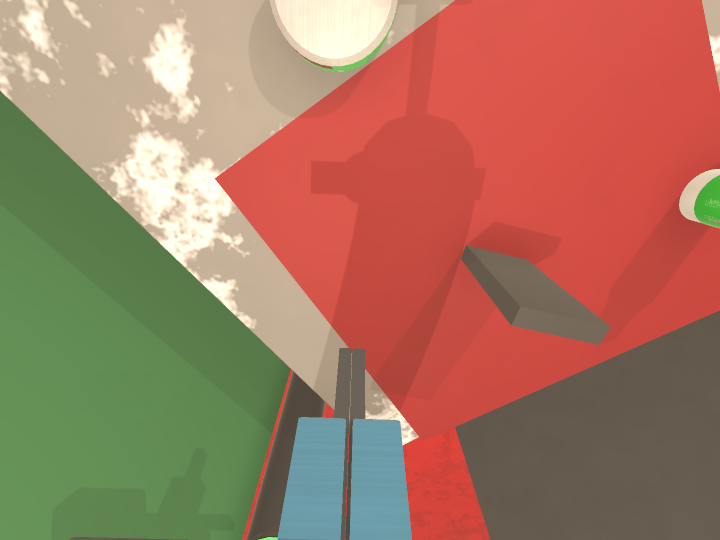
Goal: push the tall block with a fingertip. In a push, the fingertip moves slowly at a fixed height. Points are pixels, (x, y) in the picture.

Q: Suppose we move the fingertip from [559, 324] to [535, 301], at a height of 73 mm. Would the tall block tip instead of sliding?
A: Yes.

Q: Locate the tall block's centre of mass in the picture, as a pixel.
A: [520, 286]
